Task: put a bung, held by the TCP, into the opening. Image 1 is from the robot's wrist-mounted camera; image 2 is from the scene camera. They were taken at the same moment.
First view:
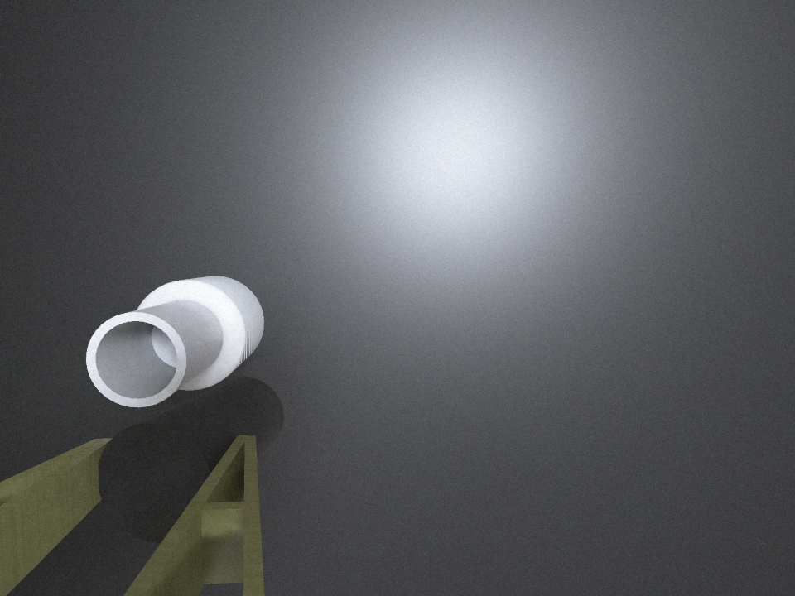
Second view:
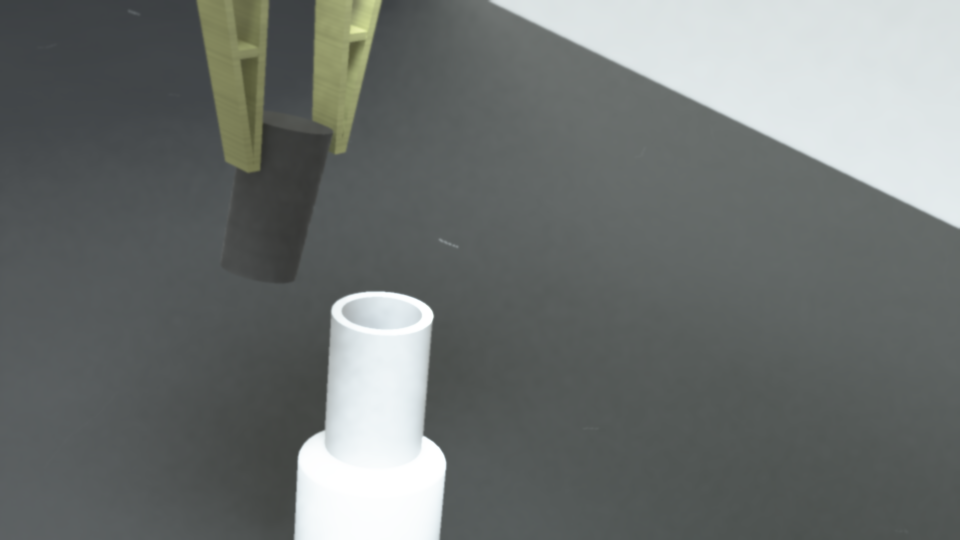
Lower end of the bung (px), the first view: (247, 414)
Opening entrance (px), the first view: (136, 360)
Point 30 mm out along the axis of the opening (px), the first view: (77, 387)
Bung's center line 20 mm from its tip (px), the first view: (207, 444)
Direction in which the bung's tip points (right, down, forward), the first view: [0.14, -0.09, 0.99]
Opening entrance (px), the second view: (382, 312)
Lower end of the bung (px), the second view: (258, 270)
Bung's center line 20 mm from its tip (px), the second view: (274, 194)
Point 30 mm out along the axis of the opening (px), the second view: (389, 206)
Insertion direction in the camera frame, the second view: [-0.08, 0.92, 0.39]
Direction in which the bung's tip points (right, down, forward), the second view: [-0.23, 0.95, 0.22]
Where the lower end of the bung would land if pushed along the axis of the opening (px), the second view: (256, 327)
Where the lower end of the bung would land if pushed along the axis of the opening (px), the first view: (258, 397)
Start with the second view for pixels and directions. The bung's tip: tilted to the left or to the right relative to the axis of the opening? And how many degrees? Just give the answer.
9° left
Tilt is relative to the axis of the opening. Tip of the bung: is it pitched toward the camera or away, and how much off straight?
Toward, 9°
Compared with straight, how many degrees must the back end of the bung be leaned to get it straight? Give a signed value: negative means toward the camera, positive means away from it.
-9°
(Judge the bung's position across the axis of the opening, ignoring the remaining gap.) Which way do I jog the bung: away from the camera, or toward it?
away
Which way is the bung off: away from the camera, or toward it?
toward
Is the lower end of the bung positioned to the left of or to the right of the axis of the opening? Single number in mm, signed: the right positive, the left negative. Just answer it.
-32.2
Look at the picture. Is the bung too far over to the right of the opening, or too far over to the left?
left
